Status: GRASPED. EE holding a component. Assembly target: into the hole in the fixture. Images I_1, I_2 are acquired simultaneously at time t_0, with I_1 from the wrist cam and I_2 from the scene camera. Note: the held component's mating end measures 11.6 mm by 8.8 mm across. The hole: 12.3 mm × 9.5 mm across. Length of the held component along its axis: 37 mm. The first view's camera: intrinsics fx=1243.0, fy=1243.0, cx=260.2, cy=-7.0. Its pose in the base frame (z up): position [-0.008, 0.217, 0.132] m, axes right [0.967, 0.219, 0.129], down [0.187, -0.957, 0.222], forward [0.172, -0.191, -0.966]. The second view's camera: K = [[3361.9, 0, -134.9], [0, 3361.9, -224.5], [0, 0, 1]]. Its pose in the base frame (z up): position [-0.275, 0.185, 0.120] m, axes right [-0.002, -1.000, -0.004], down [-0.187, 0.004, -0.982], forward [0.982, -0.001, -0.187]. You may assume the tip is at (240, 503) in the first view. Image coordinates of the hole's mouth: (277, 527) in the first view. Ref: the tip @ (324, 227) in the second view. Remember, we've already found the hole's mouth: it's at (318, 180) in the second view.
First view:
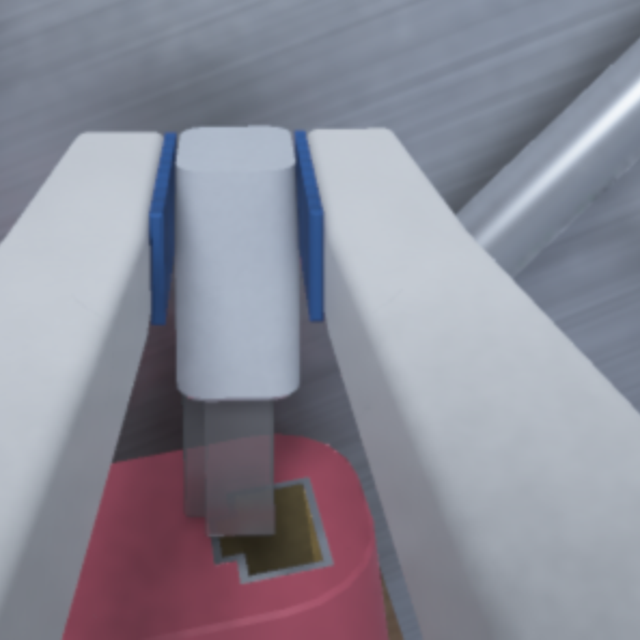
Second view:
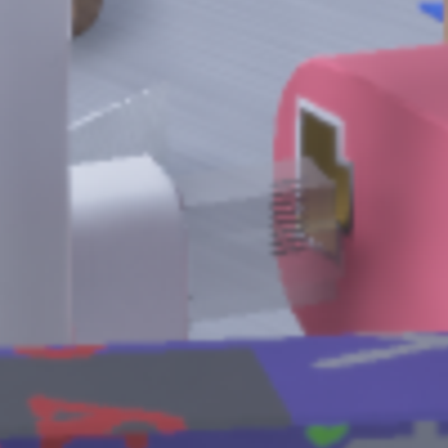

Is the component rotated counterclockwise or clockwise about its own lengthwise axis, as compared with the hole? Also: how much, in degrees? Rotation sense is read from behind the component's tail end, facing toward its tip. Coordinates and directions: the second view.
Clockwise, 6°
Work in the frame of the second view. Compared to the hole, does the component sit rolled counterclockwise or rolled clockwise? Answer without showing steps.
Clockwise
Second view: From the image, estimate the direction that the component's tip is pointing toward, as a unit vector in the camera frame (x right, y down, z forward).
[0.97, -0.12, 0.20]
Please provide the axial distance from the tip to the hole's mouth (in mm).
1.0 mm
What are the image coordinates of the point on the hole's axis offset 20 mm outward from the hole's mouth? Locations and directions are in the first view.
(250, 347)
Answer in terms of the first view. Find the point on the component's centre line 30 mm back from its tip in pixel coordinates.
(236, 220)
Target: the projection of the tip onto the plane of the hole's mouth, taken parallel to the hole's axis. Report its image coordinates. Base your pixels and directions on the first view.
(241, 512)
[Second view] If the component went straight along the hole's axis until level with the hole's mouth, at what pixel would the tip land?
(334, 226)
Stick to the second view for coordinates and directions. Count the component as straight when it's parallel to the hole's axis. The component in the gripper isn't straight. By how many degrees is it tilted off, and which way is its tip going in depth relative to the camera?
9°, tip toward the camera
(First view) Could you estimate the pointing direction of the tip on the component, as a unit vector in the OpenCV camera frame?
[0.01, 0.99, 0.15]
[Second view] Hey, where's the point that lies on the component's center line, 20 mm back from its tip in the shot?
(116, 259)
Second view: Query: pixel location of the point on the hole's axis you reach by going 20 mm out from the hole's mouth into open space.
(122, 204)
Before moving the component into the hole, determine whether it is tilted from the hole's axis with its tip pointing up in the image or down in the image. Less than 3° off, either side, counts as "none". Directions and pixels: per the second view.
none
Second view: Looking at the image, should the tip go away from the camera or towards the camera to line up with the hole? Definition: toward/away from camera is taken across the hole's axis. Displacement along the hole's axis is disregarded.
Away
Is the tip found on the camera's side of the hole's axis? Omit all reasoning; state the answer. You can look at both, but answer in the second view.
Yes
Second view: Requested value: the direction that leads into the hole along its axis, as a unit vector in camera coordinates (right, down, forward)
[0.94, -0.07, 0.34]
